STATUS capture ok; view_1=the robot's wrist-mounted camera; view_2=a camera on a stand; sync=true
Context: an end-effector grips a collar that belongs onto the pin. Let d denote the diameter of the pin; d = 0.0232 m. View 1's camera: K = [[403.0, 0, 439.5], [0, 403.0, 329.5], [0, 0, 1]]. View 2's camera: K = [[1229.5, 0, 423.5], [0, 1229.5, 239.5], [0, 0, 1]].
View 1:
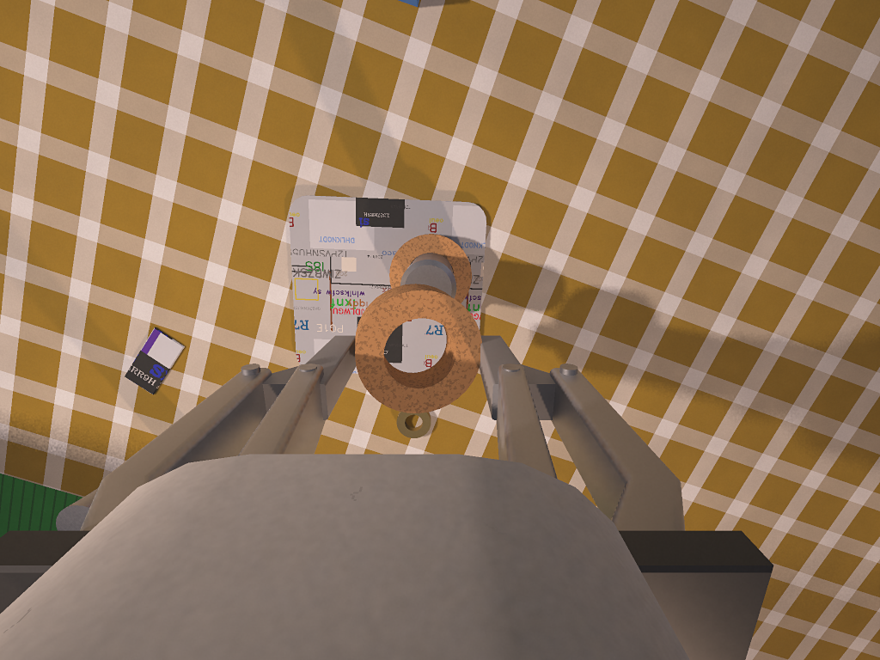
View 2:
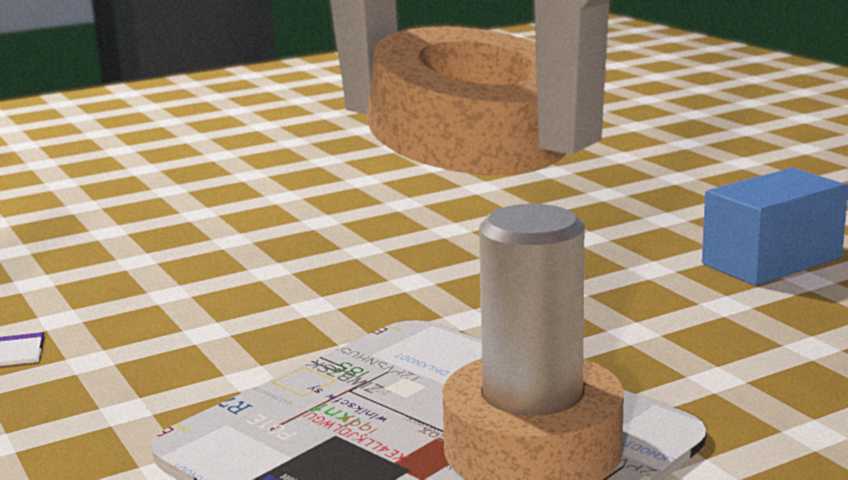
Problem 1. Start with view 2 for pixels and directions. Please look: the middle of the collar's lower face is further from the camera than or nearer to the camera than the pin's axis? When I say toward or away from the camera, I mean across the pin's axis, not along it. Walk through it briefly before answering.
Leading end at [468, 131], pin at [531, 217]
Gap along the axis ≈ 22.6 mm
Pushed straight on, it lands at [470, 234]
Its miss has a component of 15.5 px nearer to the camera
Scale that way ≈ 1.59 px/mm
Offset = 15.5 / 1.59 = 9.7 mm
=> Nearer

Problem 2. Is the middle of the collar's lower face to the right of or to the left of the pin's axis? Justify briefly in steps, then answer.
Leading end at [468, 131], pin at [531, 217]
Gap along the axis ≈ 22.6 mm
Pushed straight on, it lands at [470, 234]
Its miss has a component of 61.4 px to the left
Scale that way ≈ 4.64 px/mm
Offset = 61.4 / 4.64 = 13.2 mm
=> Left

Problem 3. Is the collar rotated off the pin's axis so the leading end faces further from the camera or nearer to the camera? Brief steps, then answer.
If it were straight, the collar would be seen about 74° from end-on
It's seen about 67° from end-on
Its tail end leans 74 - 67 = 7° nearer to the camera, so its leading end points further from the camera
=> Further

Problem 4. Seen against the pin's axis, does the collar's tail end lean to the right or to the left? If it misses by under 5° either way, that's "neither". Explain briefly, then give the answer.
Leading end at [468, 131]
10 mm back along its center line: [474, 86]
If it were straight, that would be at [467, 83]
The difference has a component of 7.7 px to the right
At about 4.93 px/mm, that's 7.7 / 4.93 = 1.6 mm
Its tail end leans asin(1.6 / 10) = 9° that way, so its leading end points to the left
=> Right
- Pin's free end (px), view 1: [428, 288]
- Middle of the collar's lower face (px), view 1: [414, 341]
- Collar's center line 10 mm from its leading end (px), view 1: [418, 349]
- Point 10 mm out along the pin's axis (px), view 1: [427, 292]
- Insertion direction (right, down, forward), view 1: [0.00, -0.25, 0.97]
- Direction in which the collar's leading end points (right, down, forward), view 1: [-0.20, -0.24, 0.95]
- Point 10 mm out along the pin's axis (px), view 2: [531, 174]
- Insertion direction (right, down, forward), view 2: [0.04, 0.94, 0.35]
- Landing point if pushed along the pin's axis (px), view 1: [417, 326]

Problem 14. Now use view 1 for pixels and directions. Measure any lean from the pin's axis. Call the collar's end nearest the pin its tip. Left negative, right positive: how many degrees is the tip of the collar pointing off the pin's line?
-11°

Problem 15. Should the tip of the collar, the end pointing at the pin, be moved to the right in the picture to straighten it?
Yes
